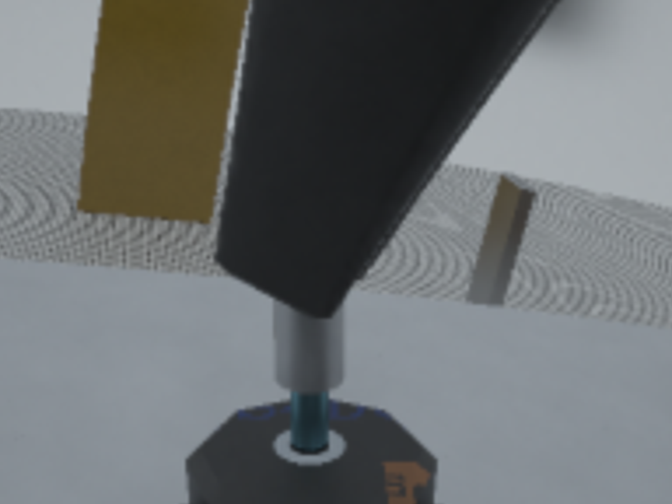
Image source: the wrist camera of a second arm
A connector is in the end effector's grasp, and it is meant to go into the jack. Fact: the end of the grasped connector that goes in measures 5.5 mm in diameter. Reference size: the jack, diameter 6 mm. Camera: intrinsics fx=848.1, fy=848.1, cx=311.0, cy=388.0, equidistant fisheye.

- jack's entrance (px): [309, 445]
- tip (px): [309, 444]
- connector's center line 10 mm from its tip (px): [309, 383]
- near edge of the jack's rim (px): [309, 455]
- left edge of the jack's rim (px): [289, 445]
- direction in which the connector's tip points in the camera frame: [0.00, 0.88, 0.47]
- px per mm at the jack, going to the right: 6.8
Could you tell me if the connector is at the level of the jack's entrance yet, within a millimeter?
yes
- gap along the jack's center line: 0 mm
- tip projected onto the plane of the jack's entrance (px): [309, 445]
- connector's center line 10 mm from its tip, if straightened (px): [309, 383]
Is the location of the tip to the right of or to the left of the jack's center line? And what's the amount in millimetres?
0 mm
